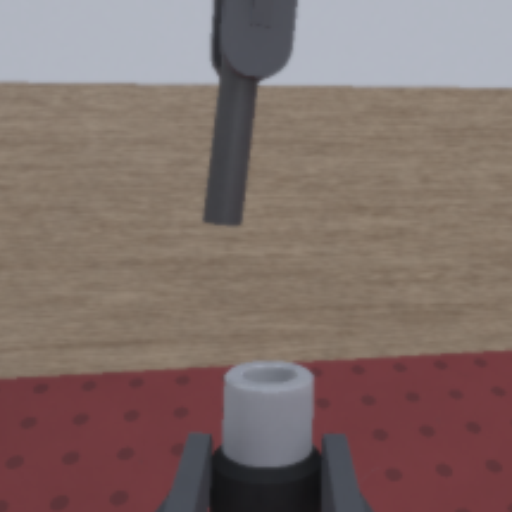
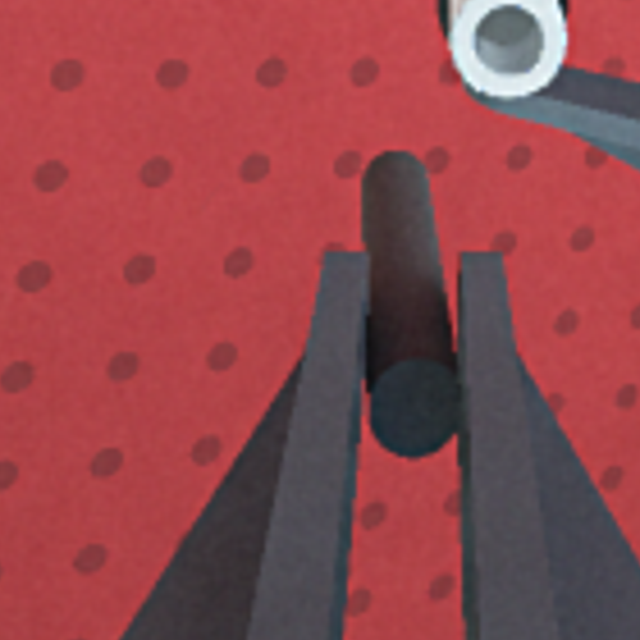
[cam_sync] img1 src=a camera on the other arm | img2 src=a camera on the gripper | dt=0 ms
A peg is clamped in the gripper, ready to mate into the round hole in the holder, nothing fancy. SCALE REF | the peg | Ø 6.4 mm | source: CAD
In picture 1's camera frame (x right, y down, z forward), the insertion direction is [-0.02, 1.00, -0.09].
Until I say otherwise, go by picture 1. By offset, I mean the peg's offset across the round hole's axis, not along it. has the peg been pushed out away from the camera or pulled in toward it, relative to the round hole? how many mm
pushed out away from the camera, 10.3 mm

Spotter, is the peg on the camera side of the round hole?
No

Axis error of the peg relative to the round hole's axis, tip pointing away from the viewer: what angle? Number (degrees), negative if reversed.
3

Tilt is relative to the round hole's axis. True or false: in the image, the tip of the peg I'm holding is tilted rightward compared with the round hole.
False

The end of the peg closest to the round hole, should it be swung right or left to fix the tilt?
It should be swung right.

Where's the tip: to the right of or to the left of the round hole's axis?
Left

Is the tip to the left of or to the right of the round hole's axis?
Left
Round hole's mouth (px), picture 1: [269, 373]
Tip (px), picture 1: [222, 222]
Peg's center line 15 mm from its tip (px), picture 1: [233, 130]
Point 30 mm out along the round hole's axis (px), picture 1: [275, 165]
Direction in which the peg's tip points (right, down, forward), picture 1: [-0.11, 0.99, -0.05]
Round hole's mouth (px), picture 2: [508, 41]
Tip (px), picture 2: [394, 184]
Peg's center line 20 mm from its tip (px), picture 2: [405, 295]
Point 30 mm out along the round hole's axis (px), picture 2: [529, 175]
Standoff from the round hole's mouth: 20.6 mm
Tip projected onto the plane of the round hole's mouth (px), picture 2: [400, 90]
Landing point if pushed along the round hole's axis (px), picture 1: [217, 352]
